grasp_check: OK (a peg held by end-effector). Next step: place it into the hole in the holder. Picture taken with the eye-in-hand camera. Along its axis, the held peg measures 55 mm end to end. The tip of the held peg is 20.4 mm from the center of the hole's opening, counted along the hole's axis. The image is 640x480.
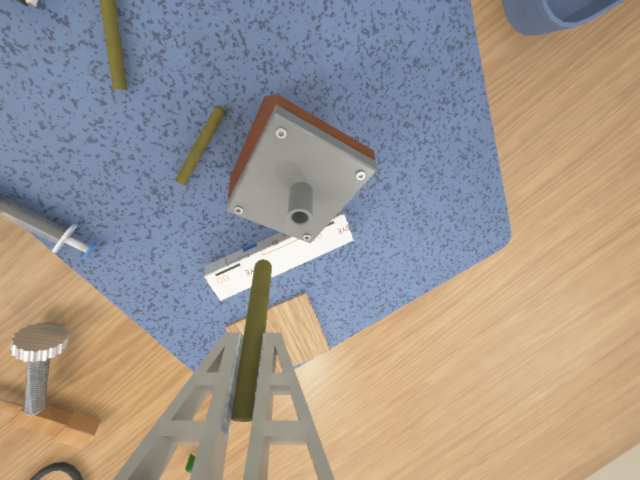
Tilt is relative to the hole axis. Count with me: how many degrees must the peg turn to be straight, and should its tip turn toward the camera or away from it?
2 degrees, away from the camera.

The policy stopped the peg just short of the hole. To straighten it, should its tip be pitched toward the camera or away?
Its tip should be pitched away from the camera.

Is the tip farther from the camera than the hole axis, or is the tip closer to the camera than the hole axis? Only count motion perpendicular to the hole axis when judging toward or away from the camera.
Farther

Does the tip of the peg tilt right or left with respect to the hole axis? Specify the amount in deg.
Left, 1°
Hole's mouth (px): x=299, y=218
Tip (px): x=264, y=260
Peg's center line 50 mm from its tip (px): x=246, y=400
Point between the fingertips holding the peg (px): x=253, y=335
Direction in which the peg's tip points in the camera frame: [-0.01, -0.78, 0.63]
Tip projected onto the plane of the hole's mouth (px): x=269, y=224
